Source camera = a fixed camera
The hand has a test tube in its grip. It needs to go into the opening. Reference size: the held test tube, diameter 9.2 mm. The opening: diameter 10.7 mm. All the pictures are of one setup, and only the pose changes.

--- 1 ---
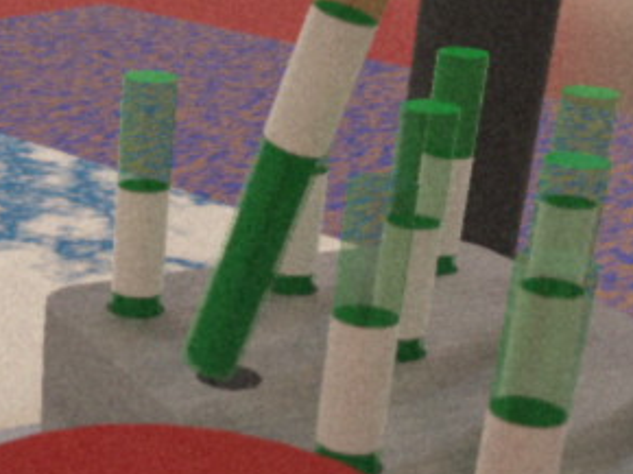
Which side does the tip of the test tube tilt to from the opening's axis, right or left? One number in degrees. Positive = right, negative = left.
-14
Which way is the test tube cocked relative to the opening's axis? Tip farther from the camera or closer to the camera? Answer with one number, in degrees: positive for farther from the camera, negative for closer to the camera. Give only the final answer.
5
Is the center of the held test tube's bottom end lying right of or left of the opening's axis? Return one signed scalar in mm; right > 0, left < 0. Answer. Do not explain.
-3.4
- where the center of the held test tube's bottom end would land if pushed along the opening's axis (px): (204, 401)

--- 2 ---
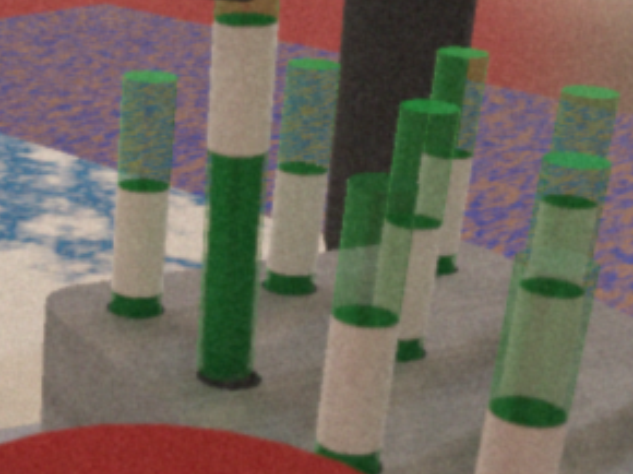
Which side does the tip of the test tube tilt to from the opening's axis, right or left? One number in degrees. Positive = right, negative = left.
2
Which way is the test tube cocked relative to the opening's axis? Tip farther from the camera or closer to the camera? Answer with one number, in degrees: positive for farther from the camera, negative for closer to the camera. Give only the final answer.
4
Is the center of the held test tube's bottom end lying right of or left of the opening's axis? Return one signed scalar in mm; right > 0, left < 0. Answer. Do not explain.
-0.8
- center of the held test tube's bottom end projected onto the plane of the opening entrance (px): (224, 372)
